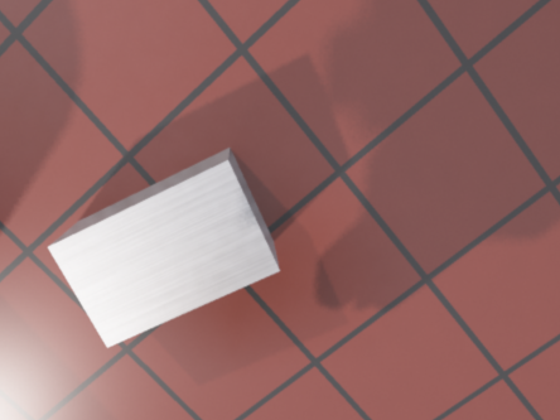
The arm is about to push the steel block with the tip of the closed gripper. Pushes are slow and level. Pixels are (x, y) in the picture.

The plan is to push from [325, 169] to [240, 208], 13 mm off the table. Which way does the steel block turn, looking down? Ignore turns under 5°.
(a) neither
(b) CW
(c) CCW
a
